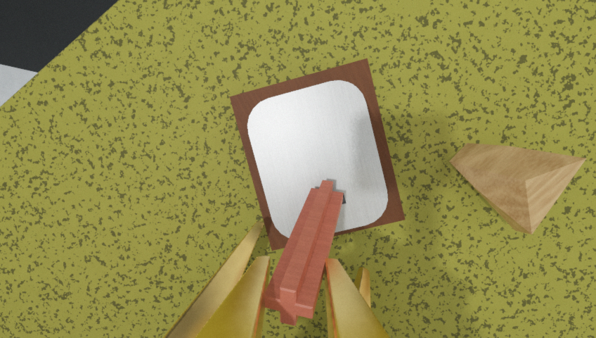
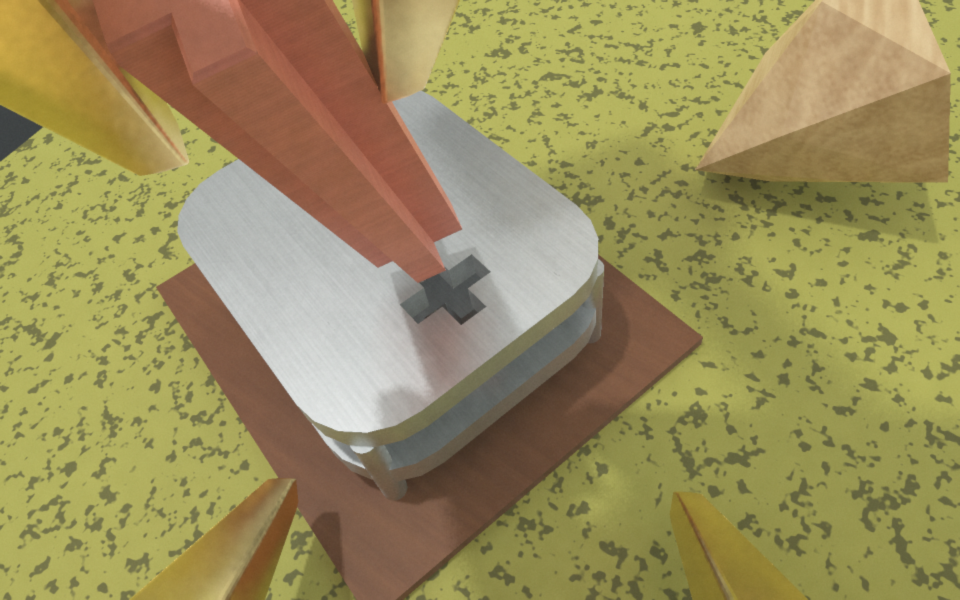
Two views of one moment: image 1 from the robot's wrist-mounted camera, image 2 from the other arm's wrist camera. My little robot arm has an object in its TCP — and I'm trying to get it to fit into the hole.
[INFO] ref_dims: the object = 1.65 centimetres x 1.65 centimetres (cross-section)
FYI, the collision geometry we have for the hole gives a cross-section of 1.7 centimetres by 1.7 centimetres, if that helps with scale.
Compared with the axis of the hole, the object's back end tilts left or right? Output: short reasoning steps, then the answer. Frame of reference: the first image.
Leading end at (327, 194)
50 mm back along its center line: (303, 262)
If it were straight, that would be at (331, 219)
The difference has a component of 27.5 px left
At about 2.72 px/mm, that's 27.5 / 2.72 = 10.1 mm
Its back end leans asin(10.1 / 50) = 12° that way, so its leading end points right
Answer: Left

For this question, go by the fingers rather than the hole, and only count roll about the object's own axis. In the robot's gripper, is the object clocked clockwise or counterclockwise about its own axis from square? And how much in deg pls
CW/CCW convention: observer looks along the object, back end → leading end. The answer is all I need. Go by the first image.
1° counterclockwise

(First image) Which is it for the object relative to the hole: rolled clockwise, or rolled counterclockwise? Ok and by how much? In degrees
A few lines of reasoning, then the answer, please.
Across its leading end, its midline runs from (312, 191) to (342, 196)
Matched to the hole, that would run from (312, 196) to (341, 192)
So it's rolled about 19° clockwise
Answer: 19° clockwise

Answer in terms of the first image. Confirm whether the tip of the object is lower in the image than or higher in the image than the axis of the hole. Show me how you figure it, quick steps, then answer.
Leading end at (327, 194), hole at (329, 201)
Gap along the axis ≈ 9.7 mm
Pushed straight in, it lands at (326, 190)
Its miss has a component of 10.9 px toward the top of the picture
Scale that way ≈ 1.82 px/mm
Offset = 10.9 / 1.82 = 6.0 mm
Answer: Higher

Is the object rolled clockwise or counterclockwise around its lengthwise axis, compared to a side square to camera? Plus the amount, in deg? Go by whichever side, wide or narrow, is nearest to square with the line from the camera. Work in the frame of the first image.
13° counterclockwise

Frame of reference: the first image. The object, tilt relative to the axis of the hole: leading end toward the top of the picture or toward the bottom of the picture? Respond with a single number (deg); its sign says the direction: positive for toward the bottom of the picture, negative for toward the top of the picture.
-21
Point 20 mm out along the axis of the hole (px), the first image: (331, 210)
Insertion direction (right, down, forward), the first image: [0.06, -0.11, 0.99]
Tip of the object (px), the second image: (415, 236)
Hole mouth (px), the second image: (445, 288)
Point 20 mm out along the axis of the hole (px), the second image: (425, 215)
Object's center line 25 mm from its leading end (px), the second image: (372, 187)
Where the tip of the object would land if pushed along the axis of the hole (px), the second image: (425, 269)
